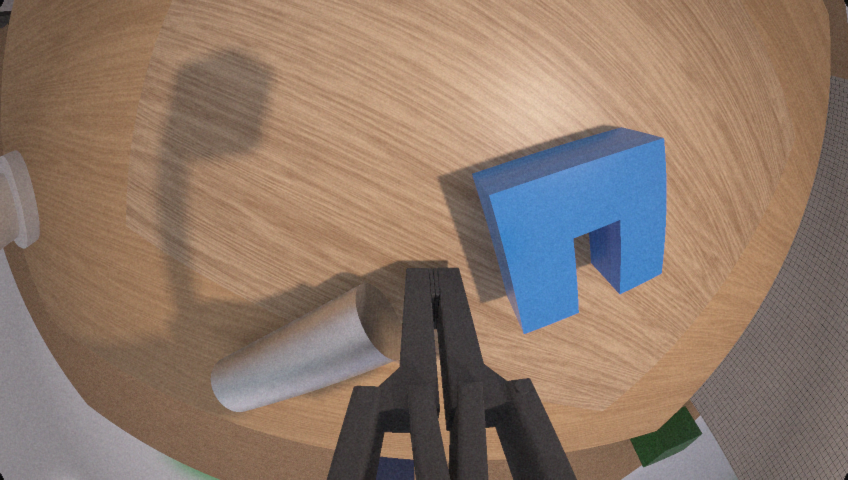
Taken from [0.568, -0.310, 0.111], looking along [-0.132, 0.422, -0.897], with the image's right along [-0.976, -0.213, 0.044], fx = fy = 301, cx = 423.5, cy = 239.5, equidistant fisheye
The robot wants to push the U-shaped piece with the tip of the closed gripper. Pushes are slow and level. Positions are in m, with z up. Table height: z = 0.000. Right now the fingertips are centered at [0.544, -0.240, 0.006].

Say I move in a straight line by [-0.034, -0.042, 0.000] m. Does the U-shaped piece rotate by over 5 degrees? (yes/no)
yes

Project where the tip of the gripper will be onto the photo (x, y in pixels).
[538, 211]

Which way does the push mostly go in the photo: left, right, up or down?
right

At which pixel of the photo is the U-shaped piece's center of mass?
[580, 221]

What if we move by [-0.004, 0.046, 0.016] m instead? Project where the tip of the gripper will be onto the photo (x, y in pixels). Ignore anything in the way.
[419, 383]
